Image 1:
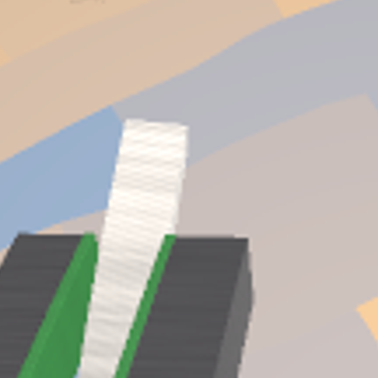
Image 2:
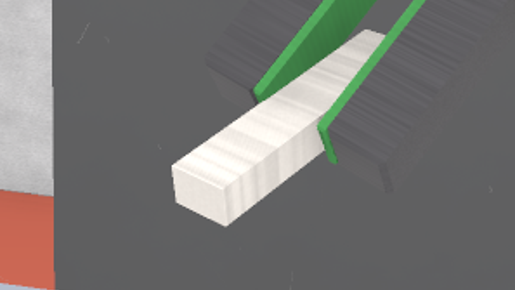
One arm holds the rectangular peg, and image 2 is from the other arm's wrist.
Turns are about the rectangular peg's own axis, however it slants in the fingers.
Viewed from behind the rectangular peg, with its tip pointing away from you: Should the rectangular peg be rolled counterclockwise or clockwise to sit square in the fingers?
Counterclockwise
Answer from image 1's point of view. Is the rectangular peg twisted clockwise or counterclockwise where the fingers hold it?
Clockwise
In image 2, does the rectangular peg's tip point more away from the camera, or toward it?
Toward
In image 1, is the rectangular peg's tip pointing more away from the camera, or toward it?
Away
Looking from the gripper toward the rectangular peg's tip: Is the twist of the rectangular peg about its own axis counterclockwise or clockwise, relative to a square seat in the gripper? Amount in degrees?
Clockwise, 10°
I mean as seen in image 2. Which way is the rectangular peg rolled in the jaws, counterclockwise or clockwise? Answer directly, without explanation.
Counterclockwise
